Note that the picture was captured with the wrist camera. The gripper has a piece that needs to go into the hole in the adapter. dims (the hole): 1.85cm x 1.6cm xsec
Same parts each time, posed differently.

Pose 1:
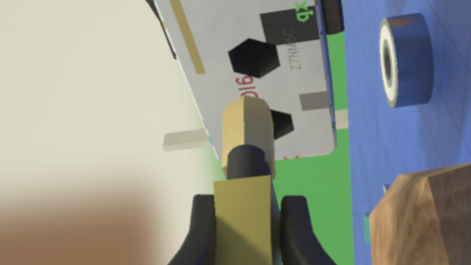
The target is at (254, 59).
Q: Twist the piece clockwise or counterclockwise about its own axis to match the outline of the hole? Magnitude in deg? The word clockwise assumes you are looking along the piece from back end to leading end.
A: Counterclockwise, 2°

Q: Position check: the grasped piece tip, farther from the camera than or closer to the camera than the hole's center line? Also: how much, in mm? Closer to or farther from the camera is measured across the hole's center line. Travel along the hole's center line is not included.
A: Closer, 4.2 mm

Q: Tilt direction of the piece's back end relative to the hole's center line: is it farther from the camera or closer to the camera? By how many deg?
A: Farther, 2°

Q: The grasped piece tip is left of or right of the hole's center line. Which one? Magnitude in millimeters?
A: Left, 1.5 mm
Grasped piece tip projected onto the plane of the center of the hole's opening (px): (250, 49)

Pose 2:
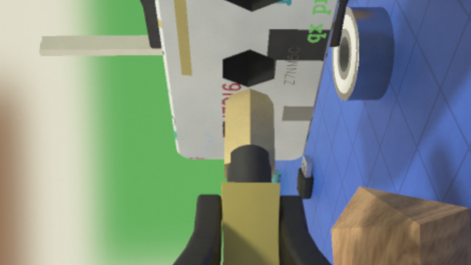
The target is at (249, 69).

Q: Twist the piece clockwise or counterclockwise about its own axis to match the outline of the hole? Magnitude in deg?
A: 0°

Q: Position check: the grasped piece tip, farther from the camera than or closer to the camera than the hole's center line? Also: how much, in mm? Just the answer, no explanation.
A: 0.0 mm

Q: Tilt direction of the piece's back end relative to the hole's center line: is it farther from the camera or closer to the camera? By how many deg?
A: 0°

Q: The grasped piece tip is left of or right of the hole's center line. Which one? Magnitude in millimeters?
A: 0.0 mm
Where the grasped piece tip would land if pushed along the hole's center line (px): (249, 69)

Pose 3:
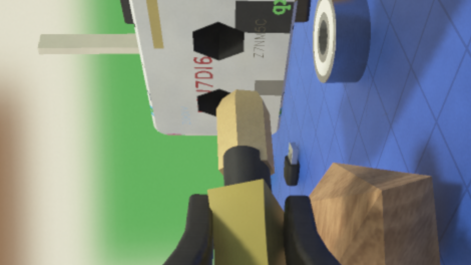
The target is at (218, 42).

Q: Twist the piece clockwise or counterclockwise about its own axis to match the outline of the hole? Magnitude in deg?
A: Clockwise, 19°

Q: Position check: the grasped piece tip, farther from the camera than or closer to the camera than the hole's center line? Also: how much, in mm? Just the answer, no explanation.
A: Closer, 0.9 mm

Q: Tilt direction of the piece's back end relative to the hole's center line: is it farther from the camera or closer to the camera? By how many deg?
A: 0°

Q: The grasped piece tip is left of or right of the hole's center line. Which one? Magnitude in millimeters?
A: Right, 7.6 mm
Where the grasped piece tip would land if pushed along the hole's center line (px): (242, 40)

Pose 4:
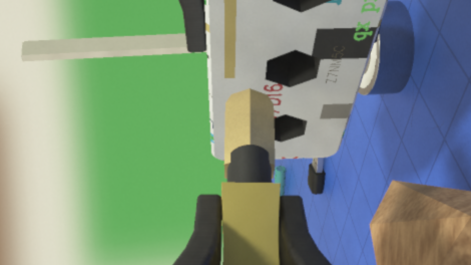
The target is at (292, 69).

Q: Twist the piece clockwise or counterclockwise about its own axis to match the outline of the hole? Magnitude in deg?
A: 0°

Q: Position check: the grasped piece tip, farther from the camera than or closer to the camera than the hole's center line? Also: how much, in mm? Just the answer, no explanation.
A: Closer, 1.9 mm

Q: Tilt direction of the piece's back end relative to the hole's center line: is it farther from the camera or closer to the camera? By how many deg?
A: Closer, 1°

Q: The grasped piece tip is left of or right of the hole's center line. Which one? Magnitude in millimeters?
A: Left, 13.6 mm
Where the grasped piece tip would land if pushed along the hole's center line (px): (247, 70)

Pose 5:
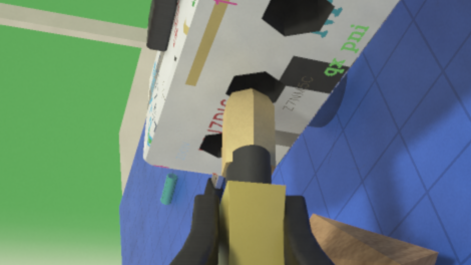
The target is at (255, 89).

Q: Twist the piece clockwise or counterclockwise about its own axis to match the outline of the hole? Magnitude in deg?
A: Clockwise, 7°

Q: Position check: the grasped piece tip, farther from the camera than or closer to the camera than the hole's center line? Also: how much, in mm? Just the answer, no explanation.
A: Farther, 0.2 mm

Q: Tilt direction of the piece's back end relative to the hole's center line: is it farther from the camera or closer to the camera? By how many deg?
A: 0°

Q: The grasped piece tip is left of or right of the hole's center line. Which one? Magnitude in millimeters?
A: Left, 2.1 mm
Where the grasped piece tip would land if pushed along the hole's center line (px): (248, 90)

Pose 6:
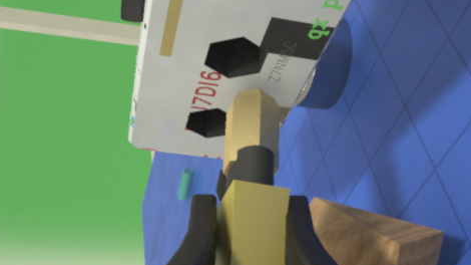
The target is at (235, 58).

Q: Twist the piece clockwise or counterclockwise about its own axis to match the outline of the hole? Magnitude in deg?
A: Counterclockwise, 2°

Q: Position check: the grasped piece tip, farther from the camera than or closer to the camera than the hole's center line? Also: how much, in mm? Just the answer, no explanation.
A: Farther, 15.1 mm

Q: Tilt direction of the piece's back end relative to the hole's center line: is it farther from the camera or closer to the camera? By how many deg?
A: 0°

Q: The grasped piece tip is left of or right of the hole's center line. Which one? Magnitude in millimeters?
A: Right, 5.0 mm
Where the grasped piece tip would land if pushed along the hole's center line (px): (253, 91)

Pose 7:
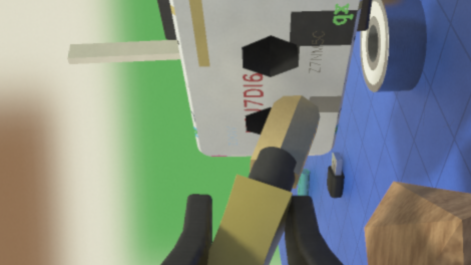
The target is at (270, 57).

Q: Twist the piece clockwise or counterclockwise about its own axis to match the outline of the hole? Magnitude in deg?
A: Counterclockwise, 3°

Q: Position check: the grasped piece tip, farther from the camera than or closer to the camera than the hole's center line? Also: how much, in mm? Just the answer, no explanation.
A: Farther, 12.6 mm

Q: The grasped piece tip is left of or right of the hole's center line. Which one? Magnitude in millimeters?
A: Right, 7.7 mm
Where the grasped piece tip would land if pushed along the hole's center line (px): (298, 83)
